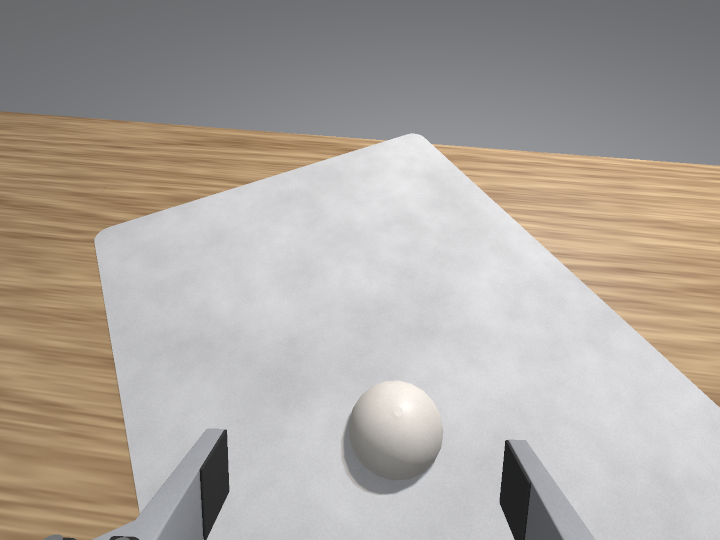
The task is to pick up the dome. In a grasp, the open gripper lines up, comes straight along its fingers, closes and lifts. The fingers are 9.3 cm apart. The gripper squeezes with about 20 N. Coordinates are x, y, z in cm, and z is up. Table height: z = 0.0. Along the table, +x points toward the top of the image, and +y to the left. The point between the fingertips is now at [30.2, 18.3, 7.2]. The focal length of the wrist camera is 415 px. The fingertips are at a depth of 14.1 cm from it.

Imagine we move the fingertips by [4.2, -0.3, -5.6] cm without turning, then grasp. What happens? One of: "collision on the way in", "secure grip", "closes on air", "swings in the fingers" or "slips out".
secure grip

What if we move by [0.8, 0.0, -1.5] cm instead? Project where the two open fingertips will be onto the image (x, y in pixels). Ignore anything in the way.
[242, 448] and [486, 457]

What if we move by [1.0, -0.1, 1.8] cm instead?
[224, 410] and [513, 421]
